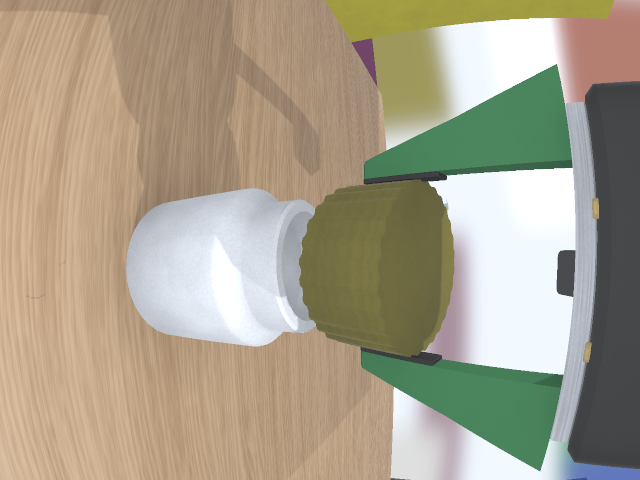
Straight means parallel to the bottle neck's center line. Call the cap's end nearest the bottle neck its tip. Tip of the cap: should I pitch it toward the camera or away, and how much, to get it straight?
Toward, 19°
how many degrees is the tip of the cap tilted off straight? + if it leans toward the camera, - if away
-19°
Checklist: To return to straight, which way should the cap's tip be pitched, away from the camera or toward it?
The tip should be pitched 19° toward the camera.
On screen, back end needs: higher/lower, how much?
Higher, 4°
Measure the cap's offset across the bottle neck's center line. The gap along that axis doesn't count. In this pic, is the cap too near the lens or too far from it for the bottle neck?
Too far
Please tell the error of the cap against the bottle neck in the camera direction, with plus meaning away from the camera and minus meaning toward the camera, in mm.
+3.6 mm
